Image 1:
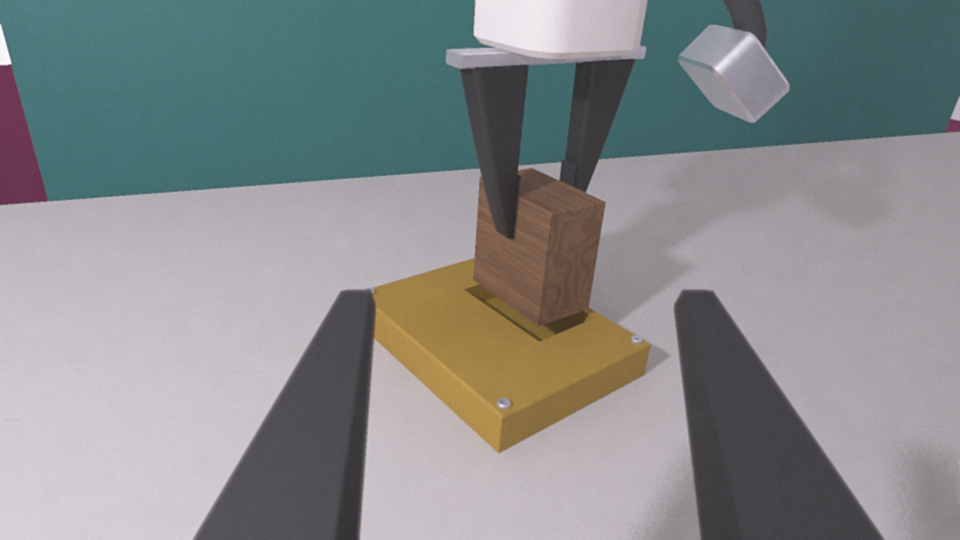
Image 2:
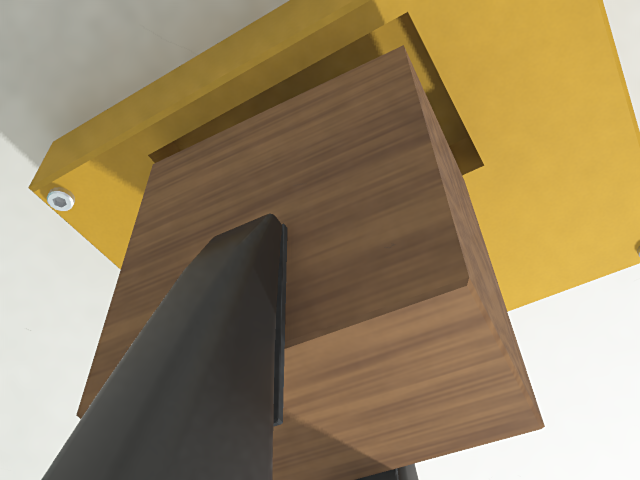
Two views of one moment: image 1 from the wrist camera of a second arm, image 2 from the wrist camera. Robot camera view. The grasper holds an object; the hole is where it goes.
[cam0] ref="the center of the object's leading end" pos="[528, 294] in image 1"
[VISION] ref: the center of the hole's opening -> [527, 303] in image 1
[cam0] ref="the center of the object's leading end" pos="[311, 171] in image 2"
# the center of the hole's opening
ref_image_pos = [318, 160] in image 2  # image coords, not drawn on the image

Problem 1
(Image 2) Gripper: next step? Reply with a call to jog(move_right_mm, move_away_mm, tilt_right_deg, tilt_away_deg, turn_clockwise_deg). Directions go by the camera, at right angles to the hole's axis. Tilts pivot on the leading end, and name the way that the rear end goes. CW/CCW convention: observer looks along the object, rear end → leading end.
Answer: jog(1.6, 0.6, 0, 0, -3)
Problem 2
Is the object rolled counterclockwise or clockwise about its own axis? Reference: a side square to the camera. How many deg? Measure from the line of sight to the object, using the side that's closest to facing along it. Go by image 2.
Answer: 27° counterclockwise
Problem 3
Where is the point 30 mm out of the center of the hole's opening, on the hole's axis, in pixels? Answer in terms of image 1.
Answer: [533, 254]
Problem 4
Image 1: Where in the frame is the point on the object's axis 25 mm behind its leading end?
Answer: [533, 253]
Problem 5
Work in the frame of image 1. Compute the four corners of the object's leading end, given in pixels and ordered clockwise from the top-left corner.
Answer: [474, 280], [521, 267], [586, 309], [537, 326]
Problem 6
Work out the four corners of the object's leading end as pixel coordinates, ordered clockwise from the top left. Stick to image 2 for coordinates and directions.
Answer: [157, 163], [401, 47], [460, 178], [242, 265]
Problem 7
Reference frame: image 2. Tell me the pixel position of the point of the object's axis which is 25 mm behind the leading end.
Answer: [313, 249]
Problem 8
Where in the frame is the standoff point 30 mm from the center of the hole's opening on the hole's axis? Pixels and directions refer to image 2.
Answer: [321, 252]
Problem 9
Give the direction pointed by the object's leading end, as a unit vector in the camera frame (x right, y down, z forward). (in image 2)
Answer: [-0.02, -0.66, 0.75]
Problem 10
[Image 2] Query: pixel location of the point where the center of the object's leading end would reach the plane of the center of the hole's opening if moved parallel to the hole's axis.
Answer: [311, 158]
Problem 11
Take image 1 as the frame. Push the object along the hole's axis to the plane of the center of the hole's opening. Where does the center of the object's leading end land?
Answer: [528, 301]
